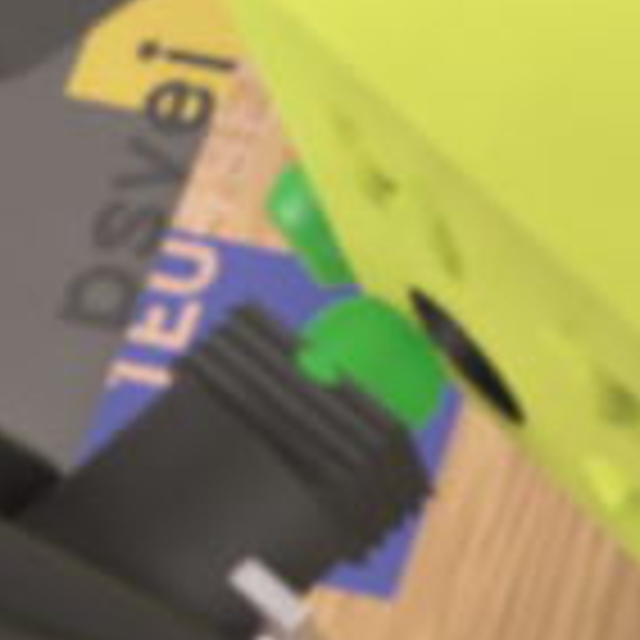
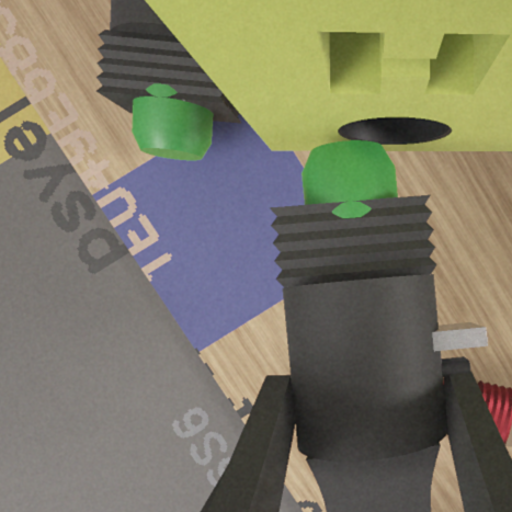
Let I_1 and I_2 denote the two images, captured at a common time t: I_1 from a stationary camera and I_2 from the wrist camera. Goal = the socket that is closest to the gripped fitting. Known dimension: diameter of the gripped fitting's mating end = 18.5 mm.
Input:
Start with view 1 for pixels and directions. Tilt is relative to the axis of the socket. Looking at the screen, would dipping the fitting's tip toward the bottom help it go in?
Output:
Yes

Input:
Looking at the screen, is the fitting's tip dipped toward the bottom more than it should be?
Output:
No

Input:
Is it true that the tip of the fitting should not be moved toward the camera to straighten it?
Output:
No

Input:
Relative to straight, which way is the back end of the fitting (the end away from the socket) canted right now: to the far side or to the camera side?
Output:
Camera side

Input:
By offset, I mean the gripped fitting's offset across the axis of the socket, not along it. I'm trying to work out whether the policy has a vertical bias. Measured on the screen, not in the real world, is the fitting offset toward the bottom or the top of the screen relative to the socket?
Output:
Top

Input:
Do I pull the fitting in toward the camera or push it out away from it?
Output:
Pull it in toward the camera, 7.4 mm.

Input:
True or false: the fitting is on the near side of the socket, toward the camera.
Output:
False

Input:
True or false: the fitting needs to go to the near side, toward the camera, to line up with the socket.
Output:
True
